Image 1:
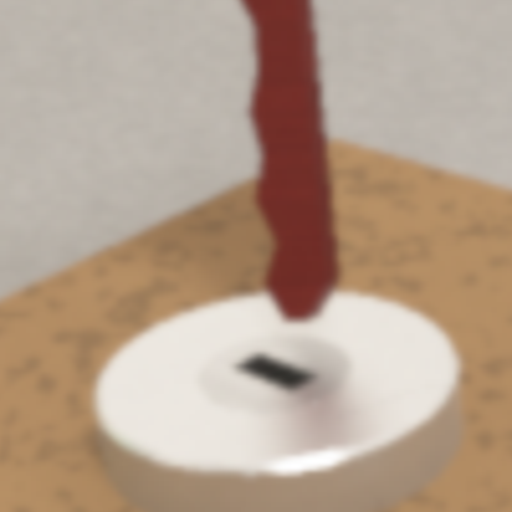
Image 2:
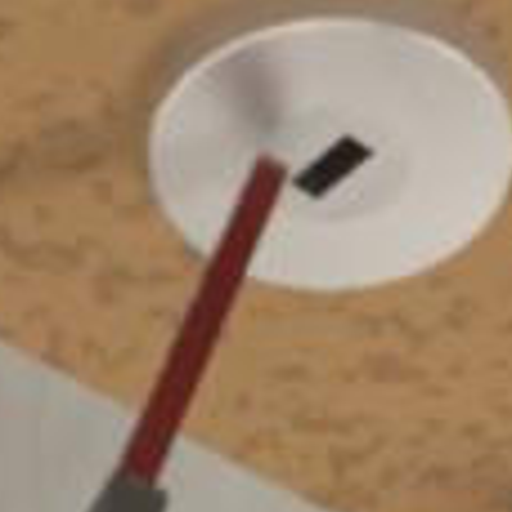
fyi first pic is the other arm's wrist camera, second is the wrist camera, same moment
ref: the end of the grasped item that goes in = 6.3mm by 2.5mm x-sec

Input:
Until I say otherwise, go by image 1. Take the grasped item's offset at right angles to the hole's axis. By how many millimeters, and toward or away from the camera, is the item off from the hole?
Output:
4.5 mm away from the camera.

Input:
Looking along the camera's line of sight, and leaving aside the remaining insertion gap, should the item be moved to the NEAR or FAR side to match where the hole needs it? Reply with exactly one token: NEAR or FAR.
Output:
NEAR

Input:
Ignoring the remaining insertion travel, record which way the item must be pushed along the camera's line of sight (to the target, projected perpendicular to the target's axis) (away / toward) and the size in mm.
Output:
Toward, 4.5 mm

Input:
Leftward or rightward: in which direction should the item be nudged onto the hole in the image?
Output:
Leftward

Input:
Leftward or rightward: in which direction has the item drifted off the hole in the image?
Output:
Rightward

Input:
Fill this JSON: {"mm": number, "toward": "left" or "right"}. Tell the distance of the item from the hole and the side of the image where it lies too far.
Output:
{"mm": 2.7, "toward": "right"}

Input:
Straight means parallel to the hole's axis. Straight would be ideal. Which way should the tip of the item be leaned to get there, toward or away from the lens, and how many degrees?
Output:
Away from the lens, 17°

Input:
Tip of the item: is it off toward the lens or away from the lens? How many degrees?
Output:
Toward the lens, 17°

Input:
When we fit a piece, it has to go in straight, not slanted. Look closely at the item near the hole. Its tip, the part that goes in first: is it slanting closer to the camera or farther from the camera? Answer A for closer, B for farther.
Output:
A
